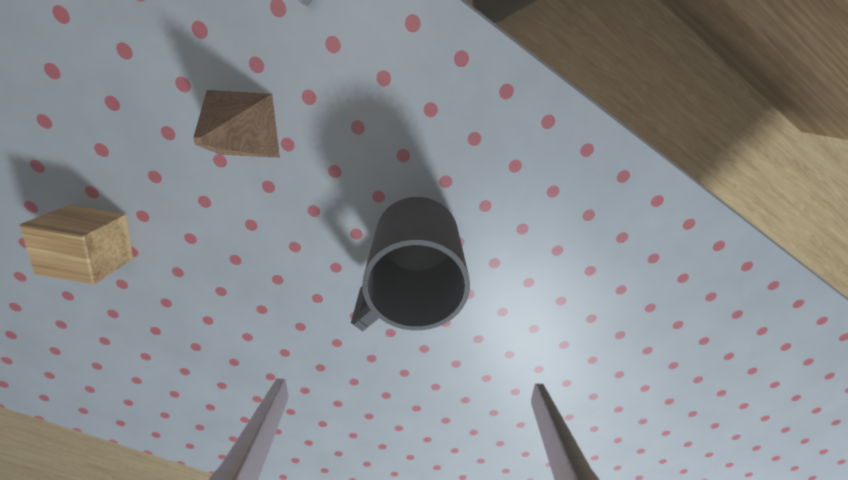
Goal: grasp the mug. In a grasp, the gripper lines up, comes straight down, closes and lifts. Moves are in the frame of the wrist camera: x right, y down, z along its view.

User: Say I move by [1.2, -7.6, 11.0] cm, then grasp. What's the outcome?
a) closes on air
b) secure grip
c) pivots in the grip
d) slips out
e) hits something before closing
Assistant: d

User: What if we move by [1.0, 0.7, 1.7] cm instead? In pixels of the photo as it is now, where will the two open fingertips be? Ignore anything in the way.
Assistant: [321, 386] and [542, 390]

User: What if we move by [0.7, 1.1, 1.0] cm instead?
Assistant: [312, 402] and [542, 406]

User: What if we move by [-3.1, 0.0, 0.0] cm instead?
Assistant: [211, 387] and [458, 391]

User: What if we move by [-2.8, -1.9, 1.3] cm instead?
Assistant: [236, 332] and [464, 337]
